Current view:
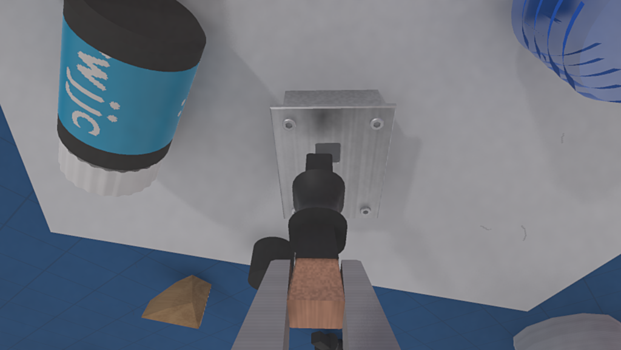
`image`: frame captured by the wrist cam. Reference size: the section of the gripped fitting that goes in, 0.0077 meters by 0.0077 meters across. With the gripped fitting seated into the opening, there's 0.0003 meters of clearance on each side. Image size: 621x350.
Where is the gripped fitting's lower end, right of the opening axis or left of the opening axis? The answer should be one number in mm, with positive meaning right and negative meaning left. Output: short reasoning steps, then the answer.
Tip at (319, 162), opening at (327, 153)
Gap along the axis ≈ 10.3 mm
Pushed straight in, it lands at (319, 142)
Its miss has a component of 8.3 px left
Scale that way ≈ 3.03 px/mm
Offset = 8.3 / 3.03 = 2.7 mm
Final answer: -2.7
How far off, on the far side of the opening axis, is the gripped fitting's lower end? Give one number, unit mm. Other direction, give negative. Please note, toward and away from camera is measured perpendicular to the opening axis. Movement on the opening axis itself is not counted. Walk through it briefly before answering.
Tip at (319, 162), opening at (327, 153)
Gap along the axis ≈ 10.3 mm
Pushed straight in, it lands at (319, 142)
Its miss has a component of 11.5 px toward the camera
Scale that way ≈ 2.4 px/mm
Offset = 11.5 / 2.4 = 4.8 mm
Final answer: -4.8
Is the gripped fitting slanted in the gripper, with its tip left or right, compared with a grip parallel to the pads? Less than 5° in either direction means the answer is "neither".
neither
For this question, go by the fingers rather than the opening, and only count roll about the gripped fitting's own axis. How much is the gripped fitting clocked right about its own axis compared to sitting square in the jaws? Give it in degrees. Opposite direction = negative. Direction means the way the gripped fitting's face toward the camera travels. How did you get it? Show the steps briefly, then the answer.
Across its tip, its midline runs from (306, 162) to (332, 163)
Square in the fingers, that would run from (306, 162) to (332, 163)
So it's rolled about 0°
Final answer: 0
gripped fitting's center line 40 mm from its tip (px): (316, 285)
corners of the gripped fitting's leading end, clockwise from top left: (306, 152), (332, 153), (331, 172), (306, 172)
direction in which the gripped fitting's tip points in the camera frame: [0.02, -0.68, 0.74]
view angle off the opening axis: 39°
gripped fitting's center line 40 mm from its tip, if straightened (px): (319, 284)
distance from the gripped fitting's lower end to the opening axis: 5.5 mm
